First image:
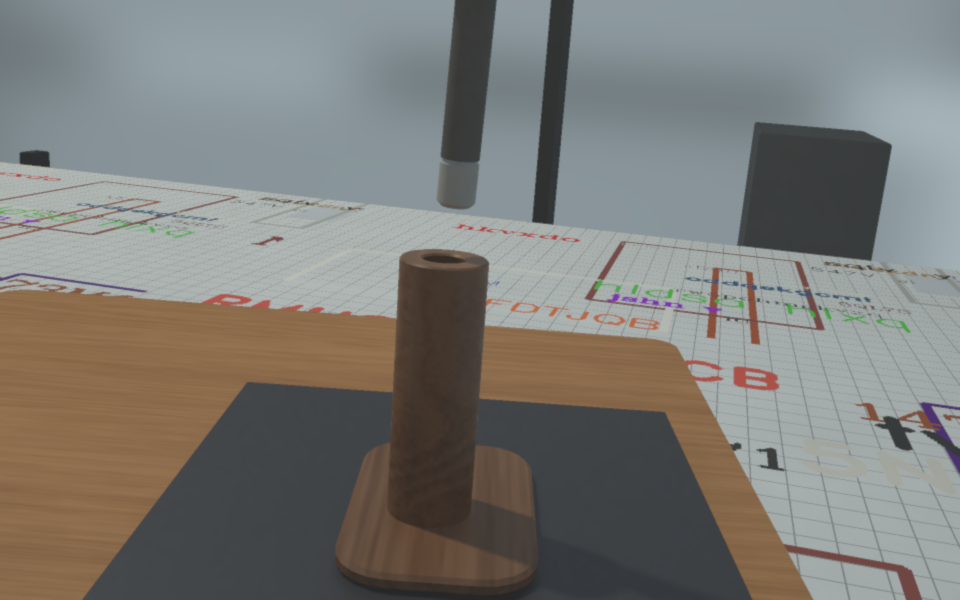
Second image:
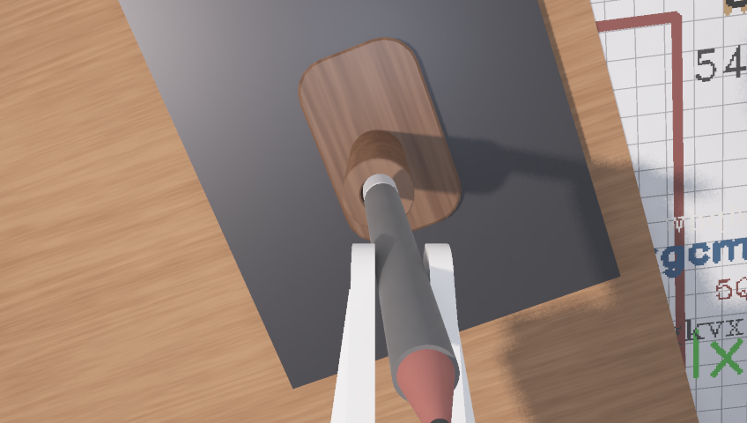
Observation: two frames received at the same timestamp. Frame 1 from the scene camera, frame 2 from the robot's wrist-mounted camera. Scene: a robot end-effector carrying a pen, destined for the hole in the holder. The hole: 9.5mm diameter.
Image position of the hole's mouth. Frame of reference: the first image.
(444, 258)

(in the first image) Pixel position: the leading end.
(455, 205)

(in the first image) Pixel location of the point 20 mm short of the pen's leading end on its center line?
(464, 113)

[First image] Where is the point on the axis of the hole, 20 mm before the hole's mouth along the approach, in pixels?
(450, 166)

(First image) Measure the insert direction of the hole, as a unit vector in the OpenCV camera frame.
[-0.07, 0.96, 0.26]

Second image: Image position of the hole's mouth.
(378, 194)

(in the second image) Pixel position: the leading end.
(379, 189)

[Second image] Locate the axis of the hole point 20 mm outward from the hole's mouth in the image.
(378, 212)

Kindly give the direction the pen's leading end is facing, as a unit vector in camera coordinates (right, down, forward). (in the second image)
[-0.06, -0.29, 0.96]

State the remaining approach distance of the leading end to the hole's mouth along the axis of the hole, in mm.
11.1 mm

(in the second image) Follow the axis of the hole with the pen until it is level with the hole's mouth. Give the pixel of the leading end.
(379, 180)

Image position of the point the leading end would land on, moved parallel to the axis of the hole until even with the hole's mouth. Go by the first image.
(452, 255)

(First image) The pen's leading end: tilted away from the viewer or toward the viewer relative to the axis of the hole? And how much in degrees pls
4° away

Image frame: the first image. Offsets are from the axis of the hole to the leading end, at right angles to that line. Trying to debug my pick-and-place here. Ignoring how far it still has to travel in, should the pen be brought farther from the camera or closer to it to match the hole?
Closer

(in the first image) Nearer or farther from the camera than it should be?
farther

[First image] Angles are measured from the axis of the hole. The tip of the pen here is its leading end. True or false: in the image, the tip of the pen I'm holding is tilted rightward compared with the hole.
False

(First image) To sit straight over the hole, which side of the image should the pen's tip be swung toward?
Right

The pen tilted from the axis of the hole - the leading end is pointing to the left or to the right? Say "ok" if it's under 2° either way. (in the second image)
Left

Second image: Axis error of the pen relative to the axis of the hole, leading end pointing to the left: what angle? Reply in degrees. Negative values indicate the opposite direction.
3

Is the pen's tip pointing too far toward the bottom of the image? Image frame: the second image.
No

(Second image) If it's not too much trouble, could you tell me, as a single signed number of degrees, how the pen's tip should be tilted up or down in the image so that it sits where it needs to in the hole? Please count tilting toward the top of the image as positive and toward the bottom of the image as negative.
-3°
